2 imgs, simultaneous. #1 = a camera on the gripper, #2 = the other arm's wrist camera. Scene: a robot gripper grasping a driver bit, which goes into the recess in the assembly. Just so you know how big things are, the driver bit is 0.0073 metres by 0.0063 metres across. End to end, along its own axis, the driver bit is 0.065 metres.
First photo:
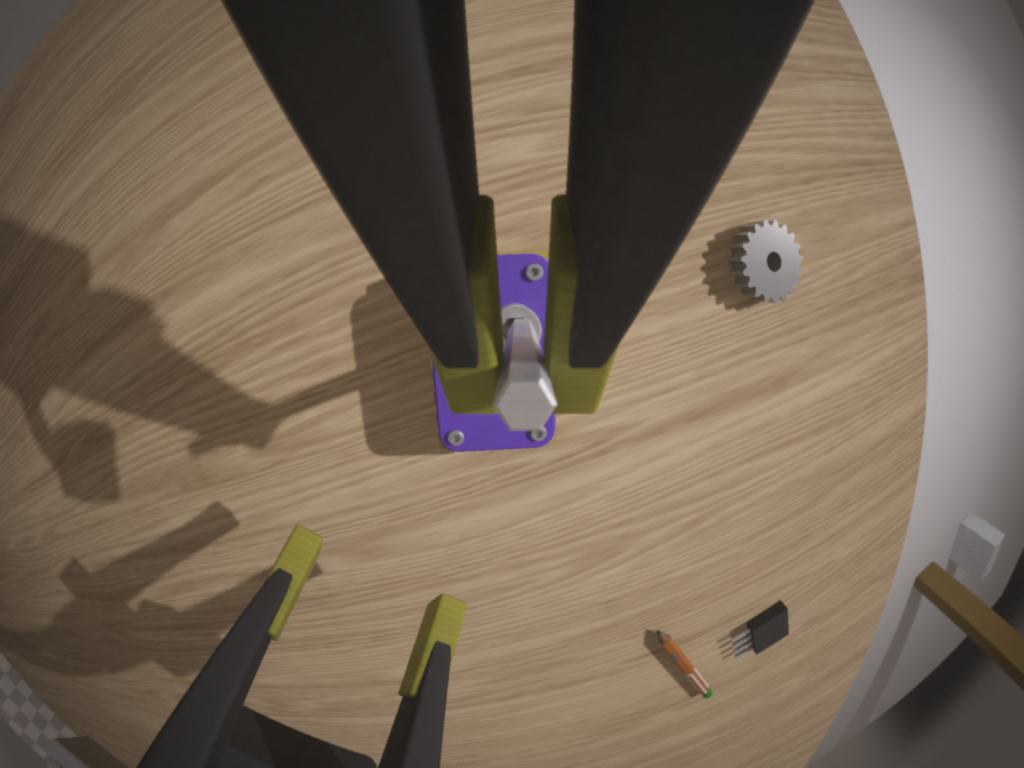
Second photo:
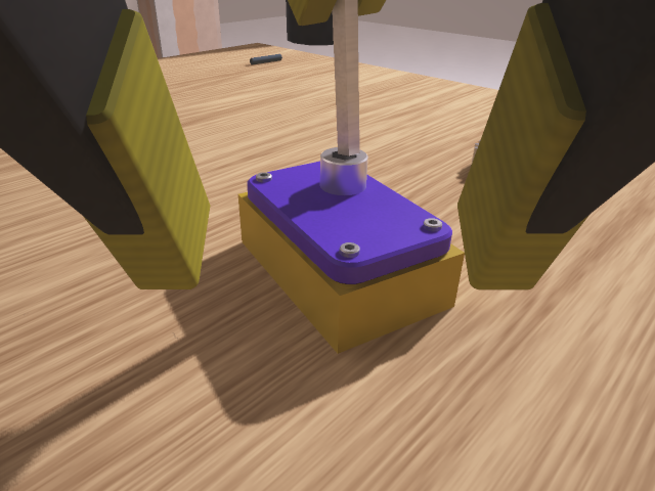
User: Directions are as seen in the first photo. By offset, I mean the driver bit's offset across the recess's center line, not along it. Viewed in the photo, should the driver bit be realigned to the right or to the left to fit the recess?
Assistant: Left
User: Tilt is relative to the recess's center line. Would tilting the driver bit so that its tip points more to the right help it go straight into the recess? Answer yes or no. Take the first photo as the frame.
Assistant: no
